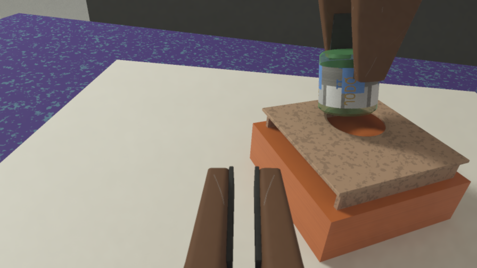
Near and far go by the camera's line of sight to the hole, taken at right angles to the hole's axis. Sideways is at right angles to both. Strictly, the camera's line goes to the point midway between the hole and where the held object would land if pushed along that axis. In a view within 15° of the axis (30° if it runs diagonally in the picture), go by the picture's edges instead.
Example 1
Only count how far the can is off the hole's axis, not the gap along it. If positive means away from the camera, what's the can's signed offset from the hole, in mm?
-7.6 mm

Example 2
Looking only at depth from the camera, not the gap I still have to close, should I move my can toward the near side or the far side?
Toward the far side.

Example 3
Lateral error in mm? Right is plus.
-7.5 mm

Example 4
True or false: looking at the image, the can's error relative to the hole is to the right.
False

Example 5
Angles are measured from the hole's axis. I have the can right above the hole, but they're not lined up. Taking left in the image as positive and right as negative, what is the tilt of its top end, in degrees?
11°

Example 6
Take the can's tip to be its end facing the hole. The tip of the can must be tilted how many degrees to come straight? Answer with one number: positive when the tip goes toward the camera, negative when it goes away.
-11°

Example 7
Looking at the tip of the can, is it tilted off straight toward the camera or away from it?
Toward

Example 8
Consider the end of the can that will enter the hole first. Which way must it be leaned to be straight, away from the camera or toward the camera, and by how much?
Away from the camera, 11°
